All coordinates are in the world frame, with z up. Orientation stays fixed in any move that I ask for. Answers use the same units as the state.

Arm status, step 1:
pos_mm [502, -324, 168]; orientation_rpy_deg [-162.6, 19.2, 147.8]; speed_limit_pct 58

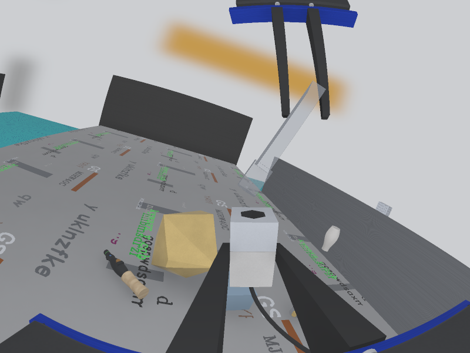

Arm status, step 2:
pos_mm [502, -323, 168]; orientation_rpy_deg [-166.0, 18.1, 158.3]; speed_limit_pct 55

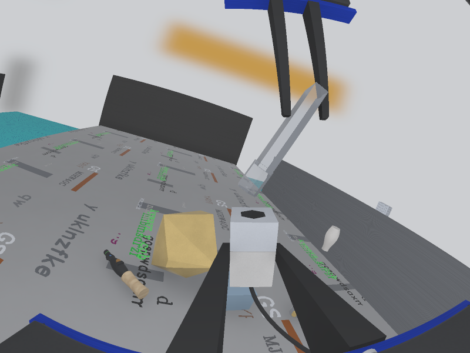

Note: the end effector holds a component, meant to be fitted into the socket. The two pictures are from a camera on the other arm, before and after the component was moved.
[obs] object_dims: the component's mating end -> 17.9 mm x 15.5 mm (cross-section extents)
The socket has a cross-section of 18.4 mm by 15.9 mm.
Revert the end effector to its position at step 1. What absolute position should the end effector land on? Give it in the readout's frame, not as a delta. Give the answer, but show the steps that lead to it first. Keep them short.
Now at [502, -323, 168]
Move by [0, -1, 0]
x: 502 + 0 = 502
y: -323 - 1 = -324
z: 168 + 0 = 168
=> [502, -324, 168]

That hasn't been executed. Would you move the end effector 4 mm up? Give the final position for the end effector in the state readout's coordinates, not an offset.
[502, -323, 172]
